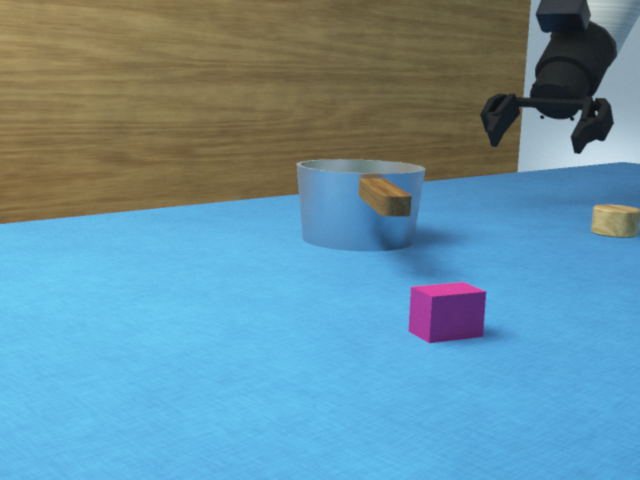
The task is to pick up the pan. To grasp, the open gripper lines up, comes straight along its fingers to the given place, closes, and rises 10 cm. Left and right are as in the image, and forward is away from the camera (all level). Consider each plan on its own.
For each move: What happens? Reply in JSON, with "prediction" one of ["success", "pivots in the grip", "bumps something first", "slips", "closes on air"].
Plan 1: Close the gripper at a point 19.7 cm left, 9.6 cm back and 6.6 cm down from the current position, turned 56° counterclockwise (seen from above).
{"prediction": "slips"}
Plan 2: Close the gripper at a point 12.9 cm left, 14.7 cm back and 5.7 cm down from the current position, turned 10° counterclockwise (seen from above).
{"prediction": "bumps something first"}
